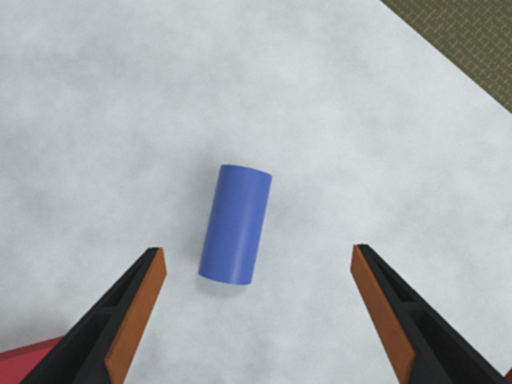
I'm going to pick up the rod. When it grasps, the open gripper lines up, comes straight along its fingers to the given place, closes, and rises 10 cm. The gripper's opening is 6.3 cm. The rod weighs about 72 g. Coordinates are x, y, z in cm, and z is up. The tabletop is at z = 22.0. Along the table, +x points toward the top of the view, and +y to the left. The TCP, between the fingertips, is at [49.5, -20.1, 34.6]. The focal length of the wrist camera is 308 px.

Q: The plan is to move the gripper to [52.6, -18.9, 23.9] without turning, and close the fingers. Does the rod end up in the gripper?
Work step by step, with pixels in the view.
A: Open fingertips: [195, 197] and [286, 195]
Their height above the table: 1.9 cm
Way in: clear.
The fingers overlap it by 2.4 cm from their tips.
Width at the pads: 3.9 cm
Once gripped, the pads press on it about 15° from head-on.
Weight: about 72 g
Center of mass: [235, 223]
The pads can hold that.
Answer: Yes.
